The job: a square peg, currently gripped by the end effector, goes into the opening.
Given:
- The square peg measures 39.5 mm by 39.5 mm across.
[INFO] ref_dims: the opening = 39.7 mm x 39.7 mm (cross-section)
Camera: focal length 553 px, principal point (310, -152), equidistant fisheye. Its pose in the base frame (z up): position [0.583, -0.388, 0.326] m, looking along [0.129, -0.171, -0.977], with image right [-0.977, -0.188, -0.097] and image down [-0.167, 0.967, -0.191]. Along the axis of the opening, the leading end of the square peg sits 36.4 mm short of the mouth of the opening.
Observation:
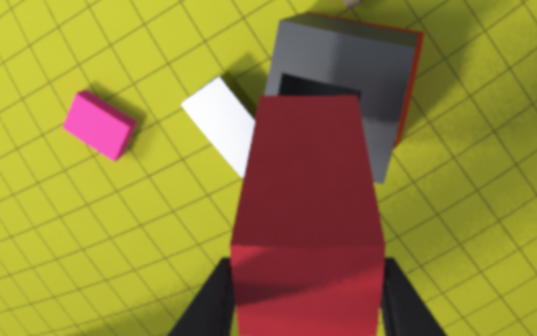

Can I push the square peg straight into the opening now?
Not yet. Tilt the square peg's back end 13 degrees left and 13 degrees toward the top of the picture, pivoting on its tip. Turn it 10 degrees clockwise, as seen from its back end. Move the square peg 6.0 mm left and 2.5 mm toward the bottom of the picture. Then slide it straight in.
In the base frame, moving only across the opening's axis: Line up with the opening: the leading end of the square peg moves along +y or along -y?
+y
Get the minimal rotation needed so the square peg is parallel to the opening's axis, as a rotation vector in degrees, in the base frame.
[10, 15, -1]
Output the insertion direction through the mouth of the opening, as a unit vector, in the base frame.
[-0.13, 0.00, -0.99]
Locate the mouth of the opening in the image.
(313, 119)
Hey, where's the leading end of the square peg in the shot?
(308, 136)
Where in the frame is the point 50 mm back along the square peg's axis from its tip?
(308, 206)
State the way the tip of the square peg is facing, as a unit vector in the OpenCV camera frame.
[0.00, 0.00, 1.00]
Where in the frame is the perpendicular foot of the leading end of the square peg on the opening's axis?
(294, 141)
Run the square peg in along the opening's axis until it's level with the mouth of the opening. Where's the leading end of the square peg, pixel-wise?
(325, 115)
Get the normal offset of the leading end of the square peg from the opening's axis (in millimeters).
6.5 mm
